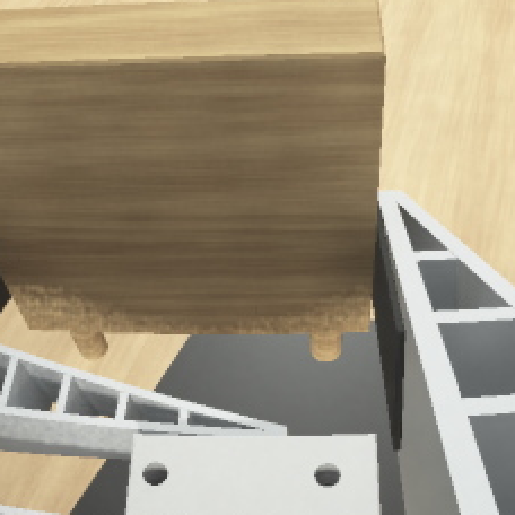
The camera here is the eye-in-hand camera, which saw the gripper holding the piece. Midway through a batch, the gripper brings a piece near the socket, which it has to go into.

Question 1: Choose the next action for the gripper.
It's lined up and straight, so guide it straight in.
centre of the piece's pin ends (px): [208, 351]
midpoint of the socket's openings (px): [240, 475]
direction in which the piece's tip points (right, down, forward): [0.03, 0.74, 0.67]
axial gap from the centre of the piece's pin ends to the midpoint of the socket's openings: 66.2 mm
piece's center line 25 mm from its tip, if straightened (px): [189, 276]
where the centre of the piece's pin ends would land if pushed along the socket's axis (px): [240, 475]
